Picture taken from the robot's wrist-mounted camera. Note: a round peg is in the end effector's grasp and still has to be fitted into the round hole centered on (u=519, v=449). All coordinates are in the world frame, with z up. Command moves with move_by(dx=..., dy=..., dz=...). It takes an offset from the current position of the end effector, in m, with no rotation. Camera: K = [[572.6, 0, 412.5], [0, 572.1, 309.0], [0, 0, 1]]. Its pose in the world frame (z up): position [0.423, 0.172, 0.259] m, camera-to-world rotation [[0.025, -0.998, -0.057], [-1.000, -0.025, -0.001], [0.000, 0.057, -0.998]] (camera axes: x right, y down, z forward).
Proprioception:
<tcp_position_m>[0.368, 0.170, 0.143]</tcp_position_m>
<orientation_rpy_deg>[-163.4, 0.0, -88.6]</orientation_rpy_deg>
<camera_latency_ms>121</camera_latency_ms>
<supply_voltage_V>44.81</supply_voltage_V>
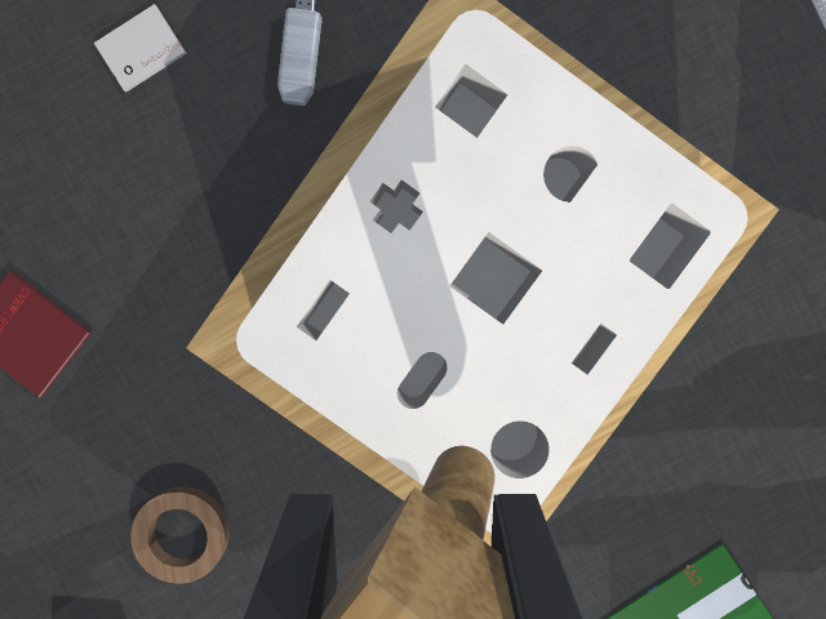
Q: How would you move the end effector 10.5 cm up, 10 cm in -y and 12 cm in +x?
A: move_by(dx=0.120, dy=-0.100, dz=0.105)
